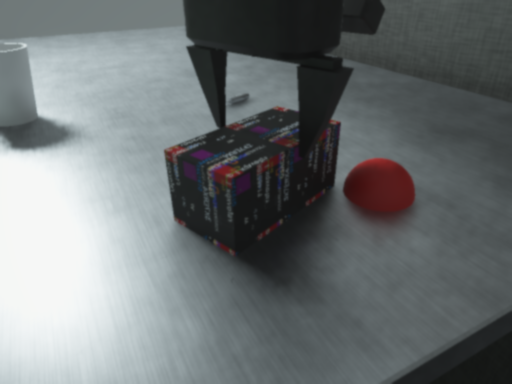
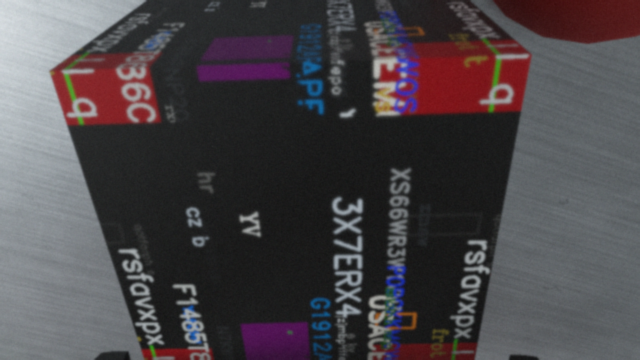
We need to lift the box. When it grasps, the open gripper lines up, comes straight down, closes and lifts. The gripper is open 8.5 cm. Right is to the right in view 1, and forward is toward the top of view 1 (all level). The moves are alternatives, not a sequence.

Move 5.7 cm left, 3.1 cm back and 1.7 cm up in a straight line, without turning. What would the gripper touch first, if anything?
Nothing

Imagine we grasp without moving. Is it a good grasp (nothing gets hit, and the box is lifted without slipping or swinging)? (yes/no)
yes

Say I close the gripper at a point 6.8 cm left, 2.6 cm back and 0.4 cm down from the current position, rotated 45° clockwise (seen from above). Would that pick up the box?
No

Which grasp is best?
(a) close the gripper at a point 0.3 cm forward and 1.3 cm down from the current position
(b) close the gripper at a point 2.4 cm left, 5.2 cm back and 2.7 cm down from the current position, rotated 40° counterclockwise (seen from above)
(a)

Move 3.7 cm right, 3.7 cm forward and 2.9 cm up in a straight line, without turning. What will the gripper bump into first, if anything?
Nothing

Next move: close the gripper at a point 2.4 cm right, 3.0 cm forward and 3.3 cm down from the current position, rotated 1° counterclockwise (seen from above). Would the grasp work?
Yes.

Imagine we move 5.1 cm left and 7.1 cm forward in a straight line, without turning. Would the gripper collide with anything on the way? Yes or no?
Yes

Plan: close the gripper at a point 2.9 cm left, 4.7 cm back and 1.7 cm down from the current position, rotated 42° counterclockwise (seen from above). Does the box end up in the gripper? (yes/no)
no

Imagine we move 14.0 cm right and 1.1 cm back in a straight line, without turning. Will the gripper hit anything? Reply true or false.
true

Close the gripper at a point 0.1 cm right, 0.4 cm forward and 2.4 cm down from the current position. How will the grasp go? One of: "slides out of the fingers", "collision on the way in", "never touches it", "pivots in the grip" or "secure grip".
secure grip
